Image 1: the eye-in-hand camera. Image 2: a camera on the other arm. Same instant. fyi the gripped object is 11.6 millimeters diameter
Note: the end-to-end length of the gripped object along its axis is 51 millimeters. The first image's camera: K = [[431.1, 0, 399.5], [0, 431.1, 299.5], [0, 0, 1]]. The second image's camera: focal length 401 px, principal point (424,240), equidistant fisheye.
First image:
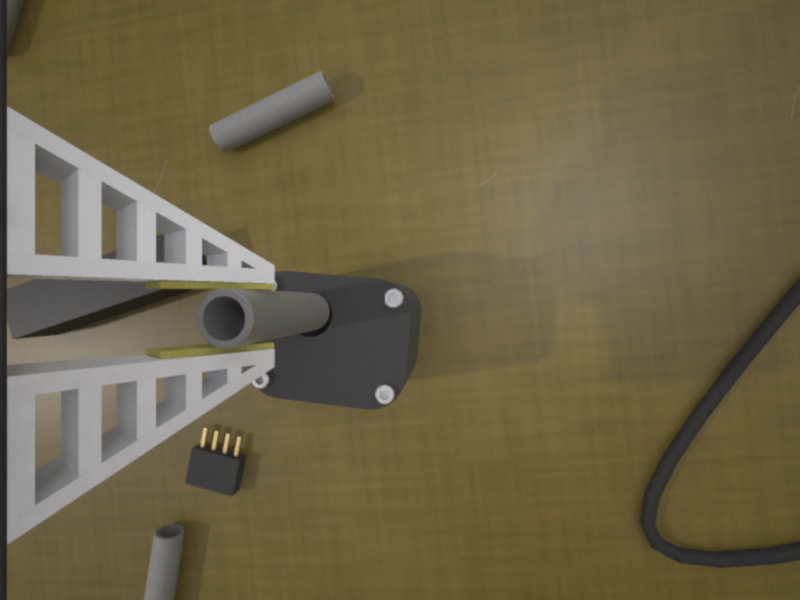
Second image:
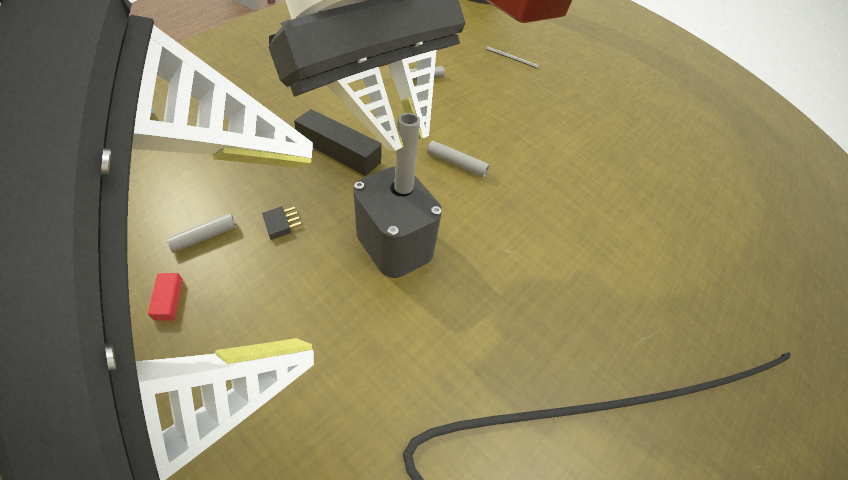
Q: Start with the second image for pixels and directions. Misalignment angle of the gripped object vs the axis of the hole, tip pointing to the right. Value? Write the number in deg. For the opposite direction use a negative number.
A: 0
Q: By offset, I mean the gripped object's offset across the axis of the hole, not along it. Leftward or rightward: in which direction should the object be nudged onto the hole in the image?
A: Leftward
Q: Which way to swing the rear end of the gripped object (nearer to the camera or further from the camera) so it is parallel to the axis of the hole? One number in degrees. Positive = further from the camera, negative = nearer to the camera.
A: 0
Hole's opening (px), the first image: (310,314)
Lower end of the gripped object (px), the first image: (311,311)
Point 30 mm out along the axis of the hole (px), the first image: (268,319)
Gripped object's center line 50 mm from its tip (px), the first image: (225,318)
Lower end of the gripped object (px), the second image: (403,186)
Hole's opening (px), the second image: (401,188)
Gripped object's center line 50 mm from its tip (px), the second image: (409,119)
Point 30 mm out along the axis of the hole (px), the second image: (404,150)
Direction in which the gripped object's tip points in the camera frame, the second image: [-0.09, 0.59, 0.80]
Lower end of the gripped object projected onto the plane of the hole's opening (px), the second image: (403,188)
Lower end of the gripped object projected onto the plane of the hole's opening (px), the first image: (312,311)
